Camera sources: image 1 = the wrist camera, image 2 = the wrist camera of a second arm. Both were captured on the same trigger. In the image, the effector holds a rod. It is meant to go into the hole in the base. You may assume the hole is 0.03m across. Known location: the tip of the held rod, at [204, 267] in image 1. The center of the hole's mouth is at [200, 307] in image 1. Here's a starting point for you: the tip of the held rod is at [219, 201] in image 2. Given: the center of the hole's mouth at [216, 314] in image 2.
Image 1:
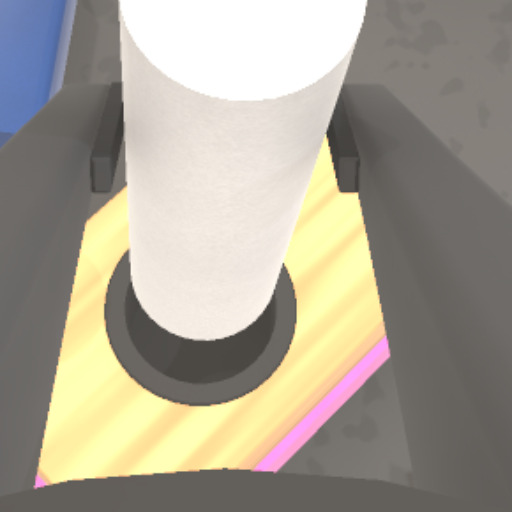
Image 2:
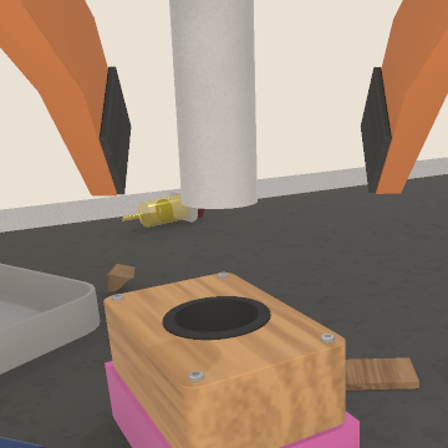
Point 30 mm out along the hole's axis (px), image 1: [201, 261]
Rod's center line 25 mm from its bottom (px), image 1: [210, 222]
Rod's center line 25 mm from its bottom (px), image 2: [216, 122]
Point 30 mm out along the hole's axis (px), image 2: [210, 231]
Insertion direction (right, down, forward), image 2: [0.04, 0.93, 0.35]
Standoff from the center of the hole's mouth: 40.0 mm
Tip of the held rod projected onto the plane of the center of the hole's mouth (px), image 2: [228, 314]
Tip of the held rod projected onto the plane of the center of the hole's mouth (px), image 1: [202, 328]
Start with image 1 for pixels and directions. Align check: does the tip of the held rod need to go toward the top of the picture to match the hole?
Yes
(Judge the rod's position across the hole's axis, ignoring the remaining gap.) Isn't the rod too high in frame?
No
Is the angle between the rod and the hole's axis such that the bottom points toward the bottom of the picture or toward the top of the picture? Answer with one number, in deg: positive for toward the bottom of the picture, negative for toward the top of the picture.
-1
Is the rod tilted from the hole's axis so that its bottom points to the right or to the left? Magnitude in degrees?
2° left
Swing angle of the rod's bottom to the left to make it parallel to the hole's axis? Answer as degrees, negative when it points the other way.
-2
